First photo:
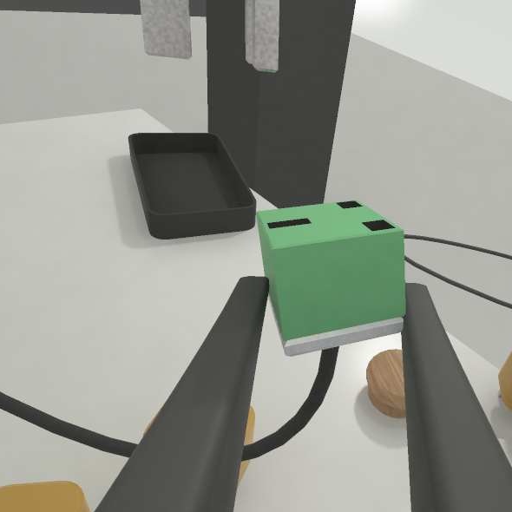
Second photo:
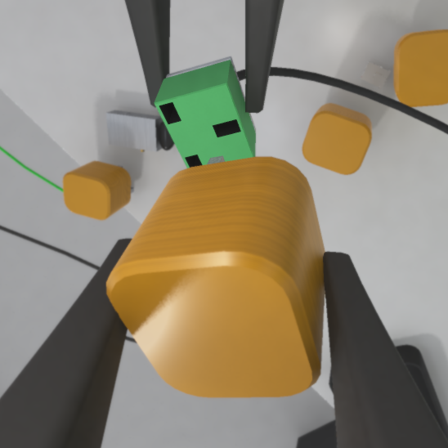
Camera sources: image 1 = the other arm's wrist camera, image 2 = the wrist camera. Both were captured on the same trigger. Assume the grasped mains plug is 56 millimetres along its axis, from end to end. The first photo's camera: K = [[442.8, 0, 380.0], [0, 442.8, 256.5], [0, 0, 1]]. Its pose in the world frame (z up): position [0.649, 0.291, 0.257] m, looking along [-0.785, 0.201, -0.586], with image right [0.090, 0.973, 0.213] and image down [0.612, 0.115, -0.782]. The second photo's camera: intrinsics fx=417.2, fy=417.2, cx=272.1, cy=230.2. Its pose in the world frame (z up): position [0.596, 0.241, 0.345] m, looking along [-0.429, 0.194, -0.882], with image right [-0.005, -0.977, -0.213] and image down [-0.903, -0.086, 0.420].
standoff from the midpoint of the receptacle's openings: 34 mm
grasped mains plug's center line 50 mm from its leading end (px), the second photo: (223, 318)

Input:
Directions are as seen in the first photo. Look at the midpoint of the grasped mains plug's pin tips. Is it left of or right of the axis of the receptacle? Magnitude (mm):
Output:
left, 19 mm
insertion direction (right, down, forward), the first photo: [0.04, 0.94, 0.34]
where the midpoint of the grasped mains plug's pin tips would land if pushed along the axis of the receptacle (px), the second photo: (260, 134)
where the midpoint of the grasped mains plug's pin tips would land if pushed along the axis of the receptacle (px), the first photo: (235, 223)
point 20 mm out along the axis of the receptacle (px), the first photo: (314, 127)
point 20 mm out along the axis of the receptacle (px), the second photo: (201, 165)
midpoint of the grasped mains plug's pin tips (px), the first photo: (210, 61)
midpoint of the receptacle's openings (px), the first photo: (322, 218)
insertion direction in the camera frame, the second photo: [-0.02, -0.69, 0.72]
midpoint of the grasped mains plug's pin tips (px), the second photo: (260, 191)
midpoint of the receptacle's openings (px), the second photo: (207, 133)
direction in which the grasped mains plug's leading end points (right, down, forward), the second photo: [0.14, -0.61, 0.78]

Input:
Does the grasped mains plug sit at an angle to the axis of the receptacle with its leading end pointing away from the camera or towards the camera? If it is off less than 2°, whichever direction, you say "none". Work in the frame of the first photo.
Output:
away

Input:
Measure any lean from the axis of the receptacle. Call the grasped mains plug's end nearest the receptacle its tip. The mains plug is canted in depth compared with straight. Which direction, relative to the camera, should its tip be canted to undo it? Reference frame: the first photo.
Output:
Toward the camera
